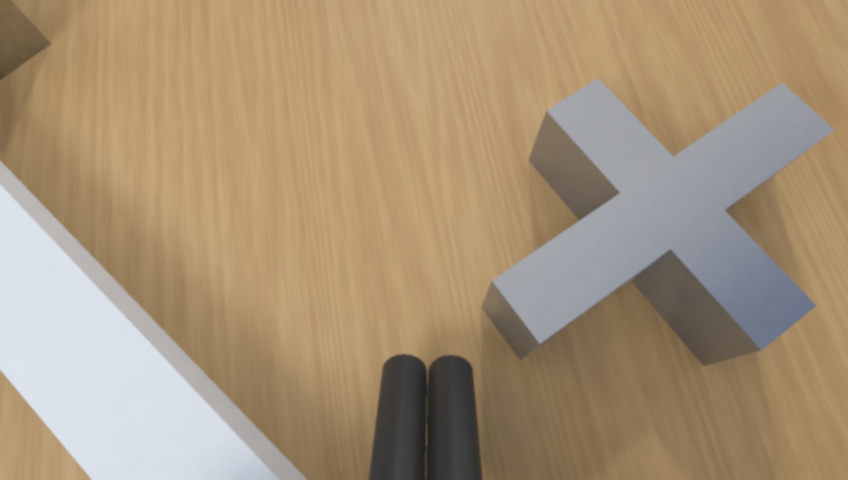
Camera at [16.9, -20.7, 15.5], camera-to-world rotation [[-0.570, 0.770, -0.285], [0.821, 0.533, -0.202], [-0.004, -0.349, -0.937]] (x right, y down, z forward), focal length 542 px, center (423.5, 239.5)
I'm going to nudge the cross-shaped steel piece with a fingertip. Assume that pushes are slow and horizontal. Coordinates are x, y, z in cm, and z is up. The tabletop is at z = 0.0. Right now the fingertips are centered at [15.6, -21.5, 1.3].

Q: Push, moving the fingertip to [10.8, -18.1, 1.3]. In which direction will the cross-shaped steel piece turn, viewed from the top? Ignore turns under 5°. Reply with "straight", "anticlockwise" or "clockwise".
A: anticlockwise

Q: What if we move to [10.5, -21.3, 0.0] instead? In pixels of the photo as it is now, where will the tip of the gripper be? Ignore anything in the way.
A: [529, 244]

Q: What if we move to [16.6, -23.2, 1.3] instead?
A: [354, 371]

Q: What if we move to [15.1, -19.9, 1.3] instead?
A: [493, 399]

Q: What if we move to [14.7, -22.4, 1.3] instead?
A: [420, 328]
